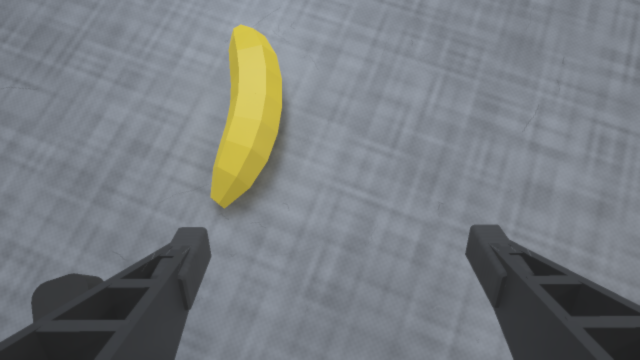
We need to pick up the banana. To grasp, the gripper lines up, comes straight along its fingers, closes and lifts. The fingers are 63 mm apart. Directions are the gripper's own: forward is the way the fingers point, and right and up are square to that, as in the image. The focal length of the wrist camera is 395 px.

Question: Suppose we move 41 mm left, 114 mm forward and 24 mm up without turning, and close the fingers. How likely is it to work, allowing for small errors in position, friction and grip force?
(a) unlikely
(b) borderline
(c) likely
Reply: a

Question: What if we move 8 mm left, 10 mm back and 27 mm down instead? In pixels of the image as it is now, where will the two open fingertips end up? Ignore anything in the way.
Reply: [181, 352] and [429, 350]

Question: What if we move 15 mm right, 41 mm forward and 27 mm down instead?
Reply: [288, 235] and [459, 234]

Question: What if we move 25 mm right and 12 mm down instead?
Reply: [310, 278] and [555, 276]

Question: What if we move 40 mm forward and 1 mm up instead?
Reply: [239, 167] and [428, 165]

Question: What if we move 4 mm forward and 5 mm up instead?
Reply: [211, 216] and [463, 214]

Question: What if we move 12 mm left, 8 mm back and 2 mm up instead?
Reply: [146, 256] and [428, 254]

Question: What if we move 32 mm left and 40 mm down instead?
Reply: [121, 355] and [336, 354]
